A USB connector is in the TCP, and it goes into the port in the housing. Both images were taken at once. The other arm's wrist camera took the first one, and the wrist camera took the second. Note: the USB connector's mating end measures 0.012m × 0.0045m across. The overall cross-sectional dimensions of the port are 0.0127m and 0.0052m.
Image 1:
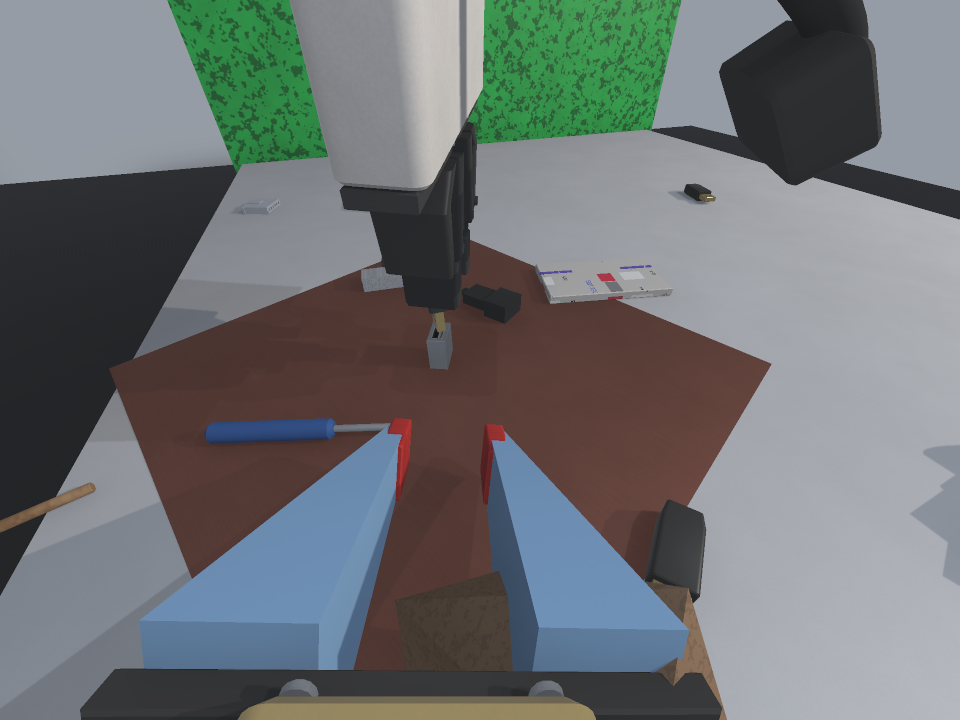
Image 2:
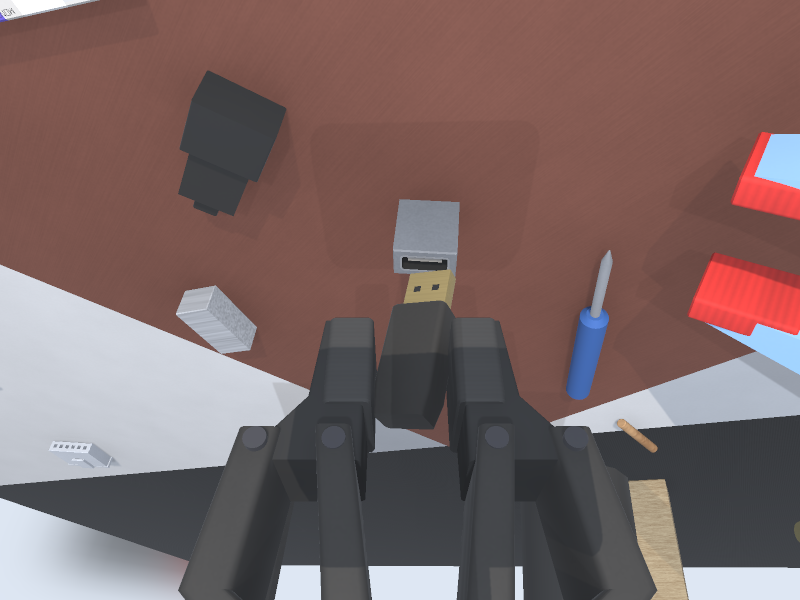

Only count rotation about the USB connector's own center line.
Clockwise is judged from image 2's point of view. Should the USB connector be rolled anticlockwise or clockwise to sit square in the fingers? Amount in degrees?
clockwise, 25°

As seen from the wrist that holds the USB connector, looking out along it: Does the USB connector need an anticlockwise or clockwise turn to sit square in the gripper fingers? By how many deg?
clockwise, 25°
